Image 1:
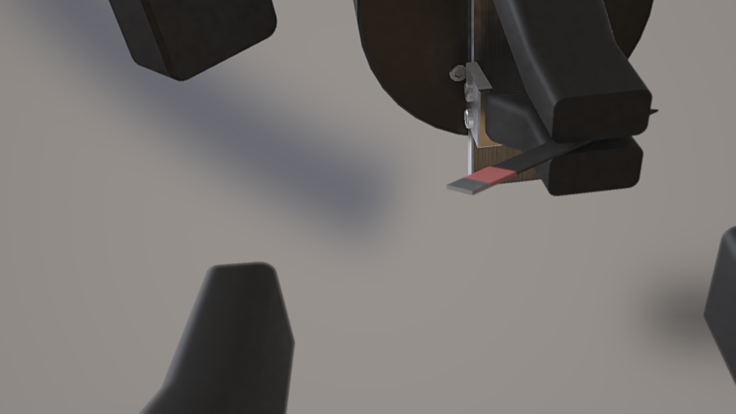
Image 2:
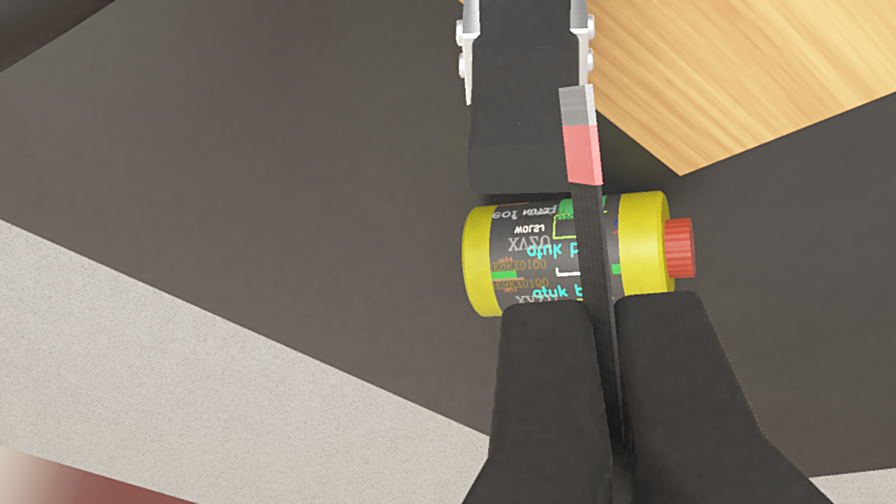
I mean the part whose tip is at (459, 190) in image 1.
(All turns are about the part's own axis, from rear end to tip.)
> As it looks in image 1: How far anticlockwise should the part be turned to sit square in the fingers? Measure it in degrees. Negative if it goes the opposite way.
-18
